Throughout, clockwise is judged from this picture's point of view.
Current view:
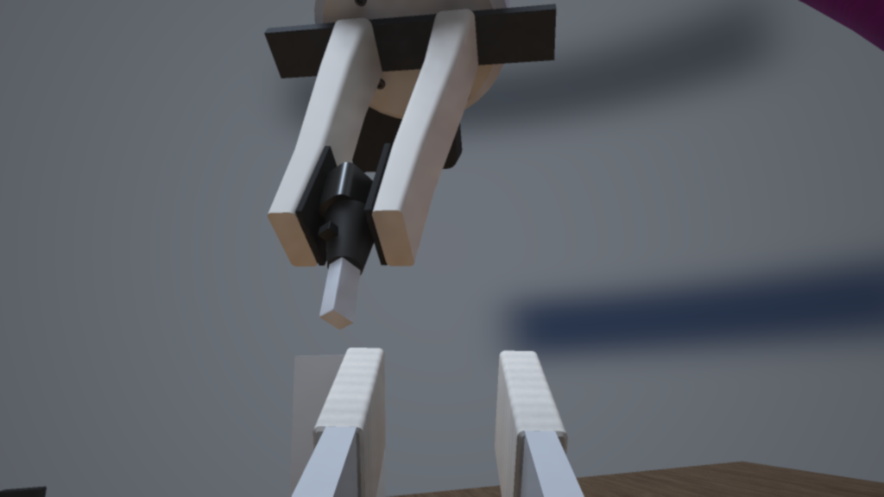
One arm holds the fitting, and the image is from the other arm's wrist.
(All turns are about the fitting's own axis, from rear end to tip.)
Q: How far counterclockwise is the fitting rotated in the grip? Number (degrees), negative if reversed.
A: 30
